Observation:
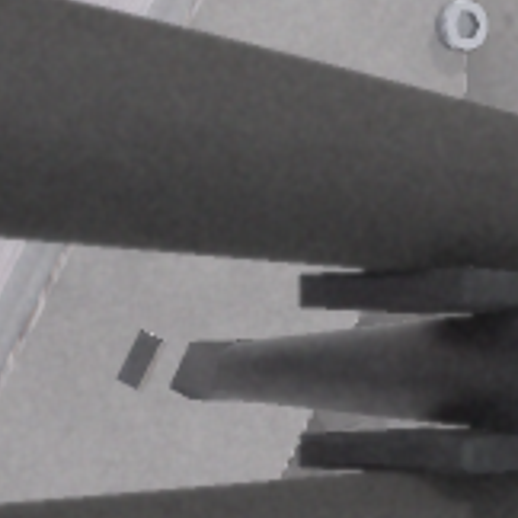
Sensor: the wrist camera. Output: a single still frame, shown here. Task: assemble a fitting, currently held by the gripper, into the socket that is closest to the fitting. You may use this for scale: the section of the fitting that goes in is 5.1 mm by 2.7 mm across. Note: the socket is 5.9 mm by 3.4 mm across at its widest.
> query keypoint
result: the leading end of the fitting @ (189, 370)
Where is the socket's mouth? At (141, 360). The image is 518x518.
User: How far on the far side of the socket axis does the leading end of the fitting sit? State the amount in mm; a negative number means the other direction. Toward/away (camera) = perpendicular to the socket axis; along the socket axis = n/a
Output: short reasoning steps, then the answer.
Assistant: Tip at (189, 370), socket at (141, 360)
Gap along the axis ≈ 10.0 mm
Pushed straight in, it lands at (153, 356)
Its miss has a component of 9.3 px to the far side
Scale that way ≈ 8.82 px/mm
Offset = 9.3 / 8.82 = 1.1 mm
Answer: 1.1
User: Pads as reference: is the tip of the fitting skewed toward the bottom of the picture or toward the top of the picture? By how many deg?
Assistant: 0°
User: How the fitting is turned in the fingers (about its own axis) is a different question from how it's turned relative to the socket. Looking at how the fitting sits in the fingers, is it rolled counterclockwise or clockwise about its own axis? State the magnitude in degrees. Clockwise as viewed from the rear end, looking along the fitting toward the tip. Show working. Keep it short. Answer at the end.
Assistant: Across its tip, its midline runs from (179, 394) to (200, 347)
Square in the fingers, that would run from (189, 396) to (189, 344)
So it's rolled about 26° clockwise
Answer: Clockwise, 26°
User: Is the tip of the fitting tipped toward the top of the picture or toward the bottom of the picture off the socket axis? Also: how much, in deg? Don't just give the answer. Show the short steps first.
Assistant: Tip at (189, 370)
50 mm back along its center line: (452, 370)
If it were straight, that would be at (448, 471)
The difference has a component of 94.8 px toward the top of the picture
At about 13.55 px/mm, that's 94.8 / 13.55 = 7.0 mm
Its rear end leans asin(7.0 / 50) = 8° that way, so its tip points toward the bottom of the picture
Answer: Down, 8°
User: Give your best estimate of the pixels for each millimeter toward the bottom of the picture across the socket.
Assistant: 9.6
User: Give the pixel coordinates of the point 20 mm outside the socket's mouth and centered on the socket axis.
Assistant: (217, 391)
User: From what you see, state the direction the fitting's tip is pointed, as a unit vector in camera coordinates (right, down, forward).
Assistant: [-0.51, 0.00, 0.86]
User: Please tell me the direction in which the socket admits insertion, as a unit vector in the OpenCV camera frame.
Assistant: [-0.51, -0.15, 0.85]
